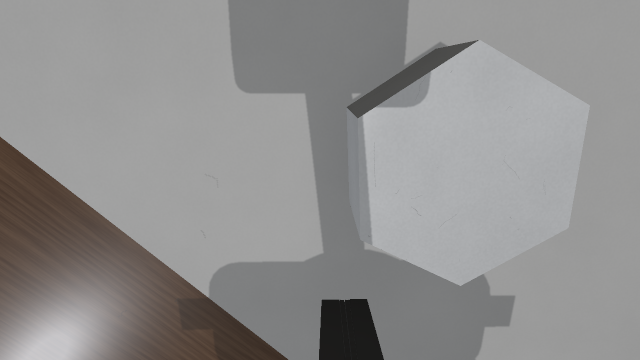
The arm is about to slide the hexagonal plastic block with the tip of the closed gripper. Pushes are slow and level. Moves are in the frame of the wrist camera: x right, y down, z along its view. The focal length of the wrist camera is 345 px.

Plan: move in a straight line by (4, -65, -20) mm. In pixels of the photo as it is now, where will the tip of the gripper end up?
(363, 121)

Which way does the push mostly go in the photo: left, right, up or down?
up

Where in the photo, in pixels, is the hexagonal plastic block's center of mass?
(447, 162)

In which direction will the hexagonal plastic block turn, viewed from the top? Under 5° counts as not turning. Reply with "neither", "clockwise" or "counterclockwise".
clockwise

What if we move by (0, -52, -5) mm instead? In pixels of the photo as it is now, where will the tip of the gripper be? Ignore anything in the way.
(344, 169)

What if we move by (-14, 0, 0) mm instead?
(301, 320)
